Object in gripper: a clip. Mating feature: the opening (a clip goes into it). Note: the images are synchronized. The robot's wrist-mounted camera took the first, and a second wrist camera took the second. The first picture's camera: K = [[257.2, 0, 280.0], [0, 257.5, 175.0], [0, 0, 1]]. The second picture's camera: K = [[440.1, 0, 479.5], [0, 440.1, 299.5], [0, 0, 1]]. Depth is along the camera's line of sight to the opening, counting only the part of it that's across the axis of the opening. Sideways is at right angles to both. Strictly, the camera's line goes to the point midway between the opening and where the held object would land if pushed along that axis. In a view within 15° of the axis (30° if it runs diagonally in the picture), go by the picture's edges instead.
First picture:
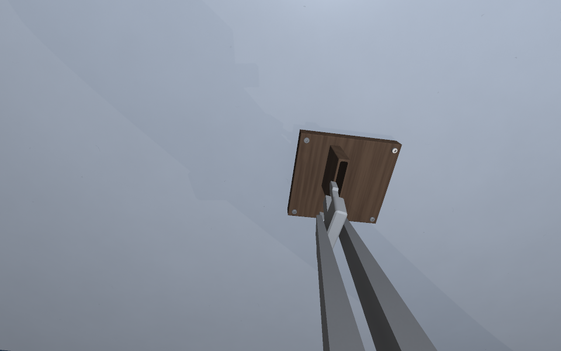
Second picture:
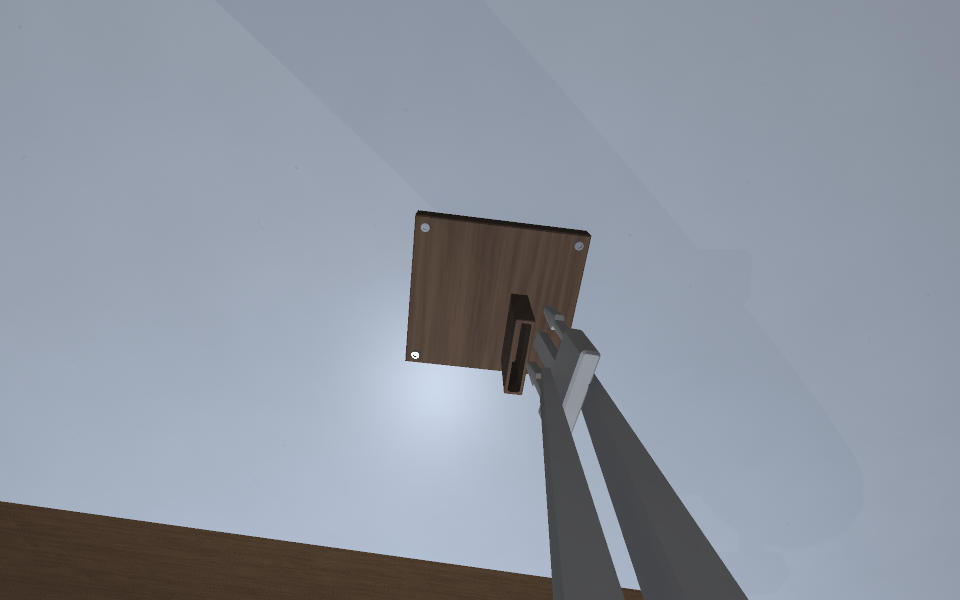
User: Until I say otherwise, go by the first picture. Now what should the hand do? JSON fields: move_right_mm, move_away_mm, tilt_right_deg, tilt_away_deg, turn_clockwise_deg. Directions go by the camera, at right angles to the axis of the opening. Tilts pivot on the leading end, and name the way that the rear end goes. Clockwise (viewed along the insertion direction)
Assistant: {"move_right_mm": 13.0, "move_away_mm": -7.4, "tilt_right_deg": 6, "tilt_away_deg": 4, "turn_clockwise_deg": -6}
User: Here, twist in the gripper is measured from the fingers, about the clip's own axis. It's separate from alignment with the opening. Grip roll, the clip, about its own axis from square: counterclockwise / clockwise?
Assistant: Clockwise
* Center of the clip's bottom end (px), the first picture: (327, 199)
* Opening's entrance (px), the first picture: (338, 183)
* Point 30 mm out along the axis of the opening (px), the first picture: (349, 204)
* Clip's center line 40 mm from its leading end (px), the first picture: (330, 230)
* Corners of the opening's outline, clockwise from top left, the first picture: (340, 161), (348, 161), (337, 204), (330, 203)
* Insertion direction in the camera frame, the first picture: [-0.02, -0.42, 0.91]
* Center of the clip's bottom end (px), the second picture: (539, 338)
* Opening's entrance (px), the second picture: (519, 358)
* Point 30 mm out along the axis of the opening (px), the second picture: (525, 395)
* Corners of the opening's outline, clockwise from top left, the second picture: (518, 322), (532, 324), (519, 392), (507, 391)
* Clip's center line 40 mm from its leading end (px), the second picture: (567, 387)
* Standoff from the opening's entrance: 3 mm
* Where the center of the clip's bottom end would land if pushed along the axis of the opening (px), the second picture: (539, 335)
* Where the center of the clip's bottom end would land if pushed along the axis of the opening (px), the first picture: (326, 197)
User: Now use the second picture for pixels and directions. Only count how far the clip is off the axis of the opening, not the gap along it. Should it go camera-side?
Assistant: No.
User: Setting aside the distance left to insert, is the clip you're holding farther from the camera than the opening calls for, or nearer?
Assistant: Nearer
